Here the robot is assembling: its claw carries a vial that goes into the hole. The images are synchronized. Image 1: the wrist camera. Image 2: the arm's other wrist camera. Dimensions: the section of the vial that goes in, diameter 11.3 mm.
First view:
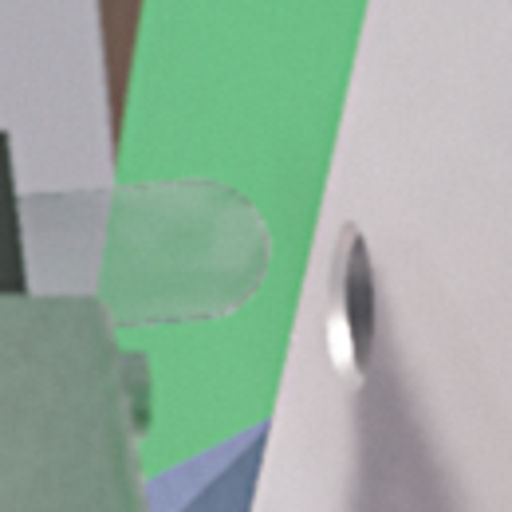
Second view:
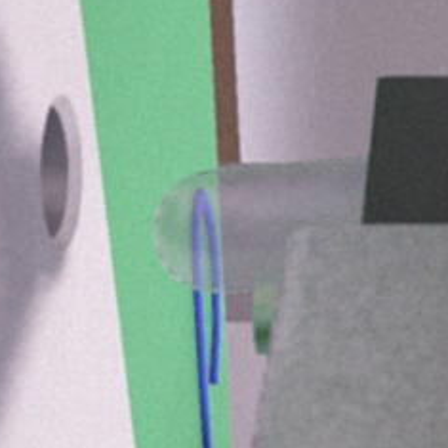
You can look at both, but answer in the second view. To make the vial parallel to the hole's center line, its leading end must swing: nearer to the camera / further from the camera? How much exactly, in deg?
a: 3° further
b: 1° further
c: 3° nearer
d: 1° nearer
c

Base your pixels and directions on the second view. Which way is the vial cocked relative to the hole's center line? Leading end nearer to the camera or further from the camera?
further

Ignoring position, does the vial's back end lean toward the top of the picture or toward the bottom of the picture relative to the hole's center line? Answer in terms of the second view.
up

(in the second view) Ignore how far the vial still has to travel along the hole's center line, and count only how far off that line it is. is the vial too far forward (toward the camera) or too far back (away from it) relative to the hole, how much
too far back, 3 mm

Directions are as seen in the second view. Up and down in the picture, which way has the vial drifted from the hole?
Down

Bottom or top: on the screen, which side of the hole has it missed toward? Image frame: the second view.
bottom

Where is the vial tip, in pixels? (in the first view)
(267, 243)

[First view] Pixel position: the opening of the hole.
(350, 305)

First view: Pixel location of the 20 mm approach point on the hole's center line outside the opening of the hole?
(107, 307)

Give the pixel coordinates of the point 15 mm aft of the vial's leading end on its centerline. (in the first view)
(79, 260)

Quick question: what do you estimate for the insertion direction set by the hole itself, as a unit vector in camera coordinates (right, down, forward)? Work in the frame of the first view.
[1.00, -0.01, -0.01]

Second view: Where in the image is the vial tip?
(157, 236)

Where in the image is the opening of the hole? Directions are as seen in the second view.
(62, 171)

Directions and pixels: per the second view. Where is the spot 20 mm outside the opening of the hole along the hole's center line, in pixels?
(284, 170)

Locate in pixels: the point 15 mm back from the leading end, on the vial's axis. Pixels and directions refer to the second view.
(317, 221)

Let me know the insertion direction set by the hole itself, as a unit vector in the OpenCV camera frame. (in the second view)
[-1.00, 0.01, 0.01]

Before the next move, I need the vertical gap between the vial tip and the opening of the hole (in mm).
8 mm

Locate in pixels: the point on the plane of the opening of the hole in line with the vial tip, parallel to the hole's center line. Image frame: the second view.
(73, 237)

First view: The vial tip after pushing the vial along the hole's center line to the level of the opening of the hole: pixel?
(364, 242)

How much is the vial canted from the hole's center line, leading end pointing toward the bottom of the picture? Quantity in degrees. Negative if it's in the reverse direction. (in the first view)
-5

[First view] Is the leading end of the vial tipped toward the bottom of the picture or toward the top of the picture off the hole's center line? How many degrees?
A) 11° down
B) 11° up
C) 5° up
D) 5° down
C

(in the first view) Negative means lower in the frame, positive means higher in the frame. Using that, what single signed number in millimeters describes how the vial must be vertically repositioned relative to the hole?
-5 mm
